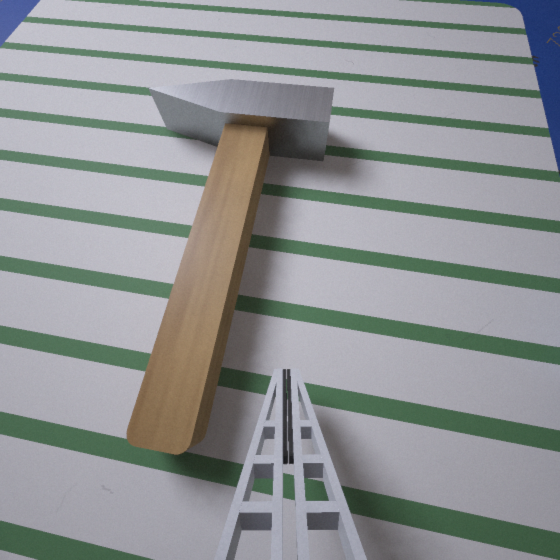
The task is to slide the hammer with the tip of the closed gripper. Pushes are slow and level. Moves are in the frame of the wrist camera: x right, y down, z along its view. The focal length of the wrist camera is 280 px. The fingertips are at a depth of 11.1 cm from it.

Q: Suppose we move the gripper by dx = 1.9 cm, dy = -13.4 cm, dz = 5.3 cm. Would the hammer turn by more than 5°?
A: Yes.

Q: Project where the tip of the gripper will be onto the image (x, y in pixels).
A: (317, 113)
